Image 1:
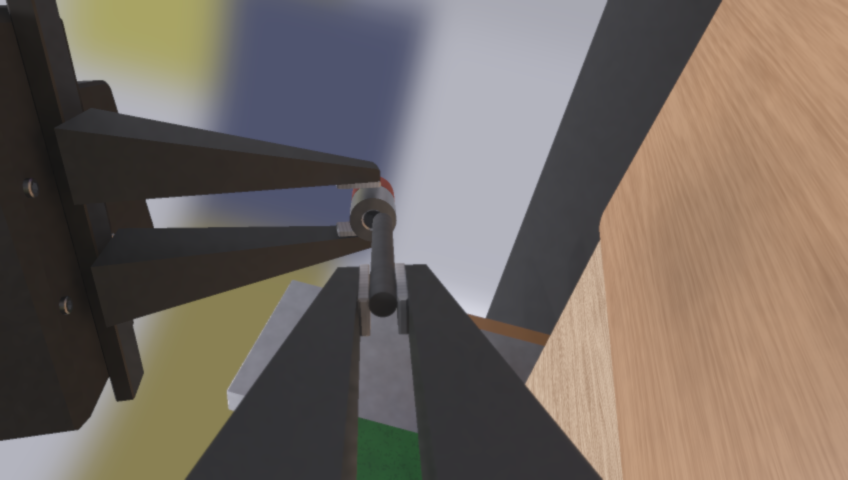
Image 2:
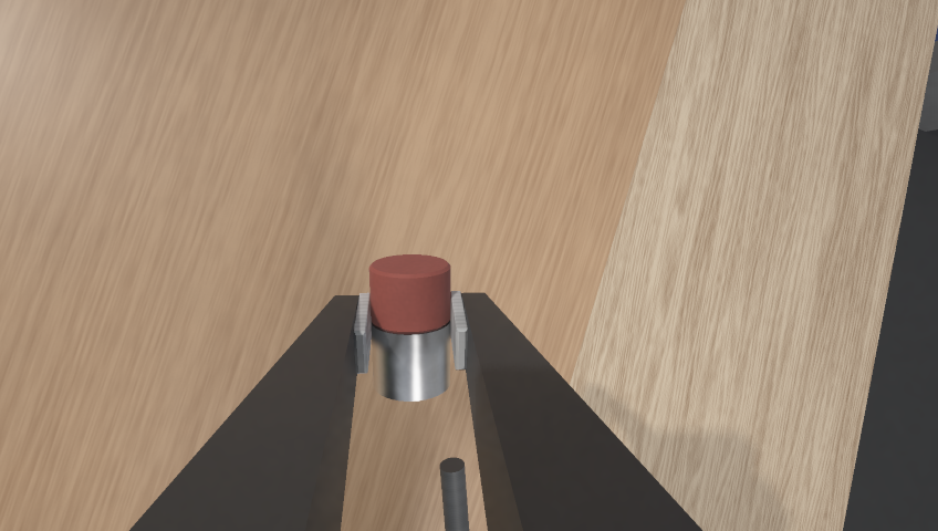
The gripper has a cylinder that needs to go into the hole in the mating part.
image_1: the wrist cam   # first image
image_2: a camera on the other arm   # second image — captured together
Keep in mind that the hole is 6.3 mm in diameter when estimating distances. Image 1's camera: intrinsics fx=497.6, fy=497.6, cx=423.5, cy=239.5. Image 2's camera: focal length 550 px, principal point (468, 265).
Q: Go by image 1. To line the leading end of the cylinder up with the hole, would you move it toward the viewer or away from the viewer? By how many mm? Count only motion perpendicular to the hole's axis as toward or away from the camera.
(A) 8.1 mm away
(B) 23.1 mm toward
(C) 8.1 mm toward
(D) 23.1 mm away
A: A
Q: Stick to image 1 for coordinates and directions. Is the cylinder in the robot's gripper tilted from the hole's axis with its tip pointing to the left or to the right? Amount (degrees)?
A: right, 1°
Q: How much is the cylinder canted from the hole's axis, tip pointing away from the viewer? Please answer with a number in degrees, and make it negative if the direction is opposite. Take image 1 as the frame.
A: 4
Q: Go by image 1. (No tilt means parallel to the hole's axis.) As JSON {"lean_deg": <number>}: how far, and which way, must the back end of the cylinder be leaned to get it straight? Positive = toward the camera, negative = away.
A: {"lean_deg": -4}
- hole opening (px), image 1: (373, 220)
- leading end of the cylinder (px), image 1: (382, 222)
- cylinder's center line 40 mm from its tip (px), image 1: (382, 286)
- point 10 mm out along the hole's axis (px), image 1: (373, 232)
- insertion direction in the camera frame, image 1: [-0.09, -0.42, 0.90]
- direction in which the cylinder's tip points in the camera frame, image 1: [-0.08, -0.35, 0.93]
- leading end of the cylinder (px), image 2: (452, 464)
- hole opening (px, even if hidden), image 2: (412, 382)
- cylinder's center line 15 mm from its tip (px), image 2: (456, 524)
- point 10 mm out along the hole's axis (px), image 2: (412, 427)
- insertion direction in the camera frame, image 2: [0.01, -0.96, -0.27]
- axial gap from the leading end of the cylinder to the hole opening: 20.9 mm
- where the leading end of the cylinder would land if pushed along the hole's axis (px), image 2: (452, 374)
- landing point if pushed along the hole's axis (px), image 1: (381, 196)
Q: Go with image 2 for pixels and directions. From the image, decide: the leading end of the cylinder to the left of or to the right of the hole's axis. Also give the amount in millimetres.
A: right, 8.0 mm
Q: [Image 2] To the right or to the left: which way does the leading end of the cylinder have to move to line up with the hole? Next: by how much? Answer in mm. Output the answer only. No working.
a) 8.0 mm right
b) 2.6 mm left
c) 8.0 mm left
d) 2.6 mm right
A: c
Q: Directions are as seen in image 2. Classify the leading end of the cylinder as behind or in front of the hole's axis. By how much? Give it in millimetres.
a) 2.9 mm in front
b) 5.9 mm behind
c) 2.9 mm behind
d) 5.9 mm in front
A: c
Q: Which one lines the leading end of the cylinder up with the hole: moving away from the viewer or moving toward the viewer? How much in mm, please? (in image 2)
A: toward, 2.9 mm
